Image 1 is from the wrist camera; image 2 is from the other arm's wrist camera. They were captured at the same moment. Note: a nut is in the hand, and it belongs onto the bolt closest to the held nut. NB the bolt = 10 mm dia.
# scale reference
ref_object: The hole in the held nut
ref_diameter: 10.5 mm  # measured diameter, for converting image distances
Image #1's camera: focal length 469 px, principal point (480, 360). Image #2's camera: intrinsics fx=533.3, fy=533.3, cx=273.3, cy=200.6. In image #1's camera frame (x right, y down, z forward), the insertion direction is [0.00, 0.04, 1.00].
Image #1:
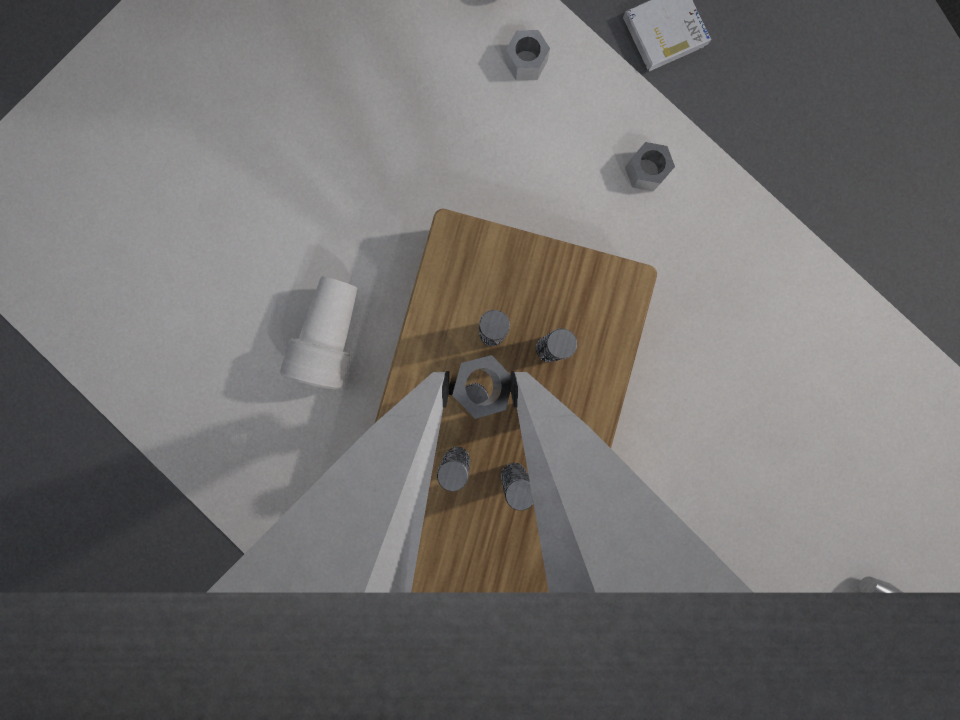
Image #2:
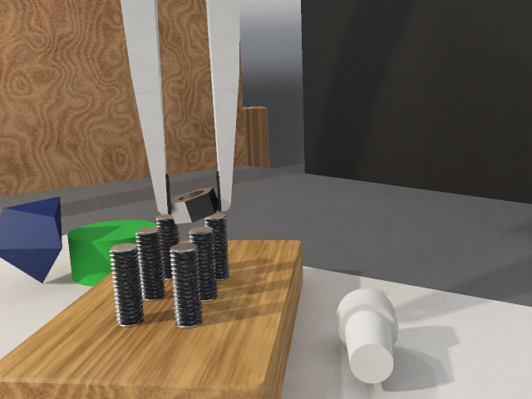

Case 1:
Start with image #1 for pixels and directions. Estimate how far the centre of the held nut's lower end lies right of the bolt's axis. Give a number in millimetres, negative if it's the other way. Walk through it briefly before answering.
Leading end at (476, 386), bolt at (473, 400)
Gap along the axis ≈ 6.5 mm
Pushed straight on, it lands at (476, 385)
Its miss has a component of 2.7 px right
Scale that way ≈ 3.21 px/mm
Offset = 2.7 / 3.21 = 0.8 mm
So: 0.8
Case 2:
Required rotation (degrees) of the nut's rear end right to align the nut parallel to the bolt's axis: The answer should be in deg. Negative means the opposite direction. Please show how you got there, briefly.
Leading end at (476, 386)
10 mm back along its center line: (485, 386)
If it were straight, that would be at (475, 387)
The difference has a component of 9.3 px right
At about 3.61 px/mm, that's 9.3 / 3.61 = 2.6 mm
Its rear end leans asin(2.6 / 10) = 15° that way, so its leading end points left
So: -15
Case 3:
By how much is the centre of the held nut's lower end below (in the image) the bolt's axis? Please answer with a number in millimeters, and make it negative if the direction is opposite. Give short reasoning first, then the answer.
Leading end at (476, 386), bolt at (473, 400)
Gap along the axis ≈ 6.5 mm
Pushed straight on, it lands at (476, 385)
Its miss has a component of 14.2 px up in the image
Scale that way ≈ 3.21 px/mm
Offset = 14.2 / 3.21 = 4.4 mm
So: -4.4
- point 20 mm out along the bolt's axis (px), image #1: (472, 403)
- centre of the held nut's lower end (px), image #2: (198, 215)
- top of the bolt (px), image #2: (201, 229)
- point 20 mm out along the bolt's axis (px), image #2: (198, 179)
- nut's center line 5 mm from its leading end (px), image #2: (194, 203)
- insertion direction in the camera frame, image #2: [0.03, 0.98, 0.19]
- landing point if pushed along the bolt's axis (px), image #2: (199, 232)
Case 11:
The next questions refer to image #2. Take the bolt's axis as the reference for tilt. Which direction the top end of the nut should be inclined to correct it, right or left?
It should be inclined to the right.
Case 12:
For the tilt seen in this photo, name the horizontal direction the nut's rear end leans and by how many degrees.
Left, 15°
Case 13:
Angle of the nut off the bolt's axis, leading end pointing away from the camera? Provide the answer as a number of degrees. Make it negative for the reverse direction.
0
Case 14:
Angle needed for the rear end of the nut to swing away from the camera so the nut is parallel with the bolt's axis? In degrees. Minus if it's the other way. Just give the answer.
0
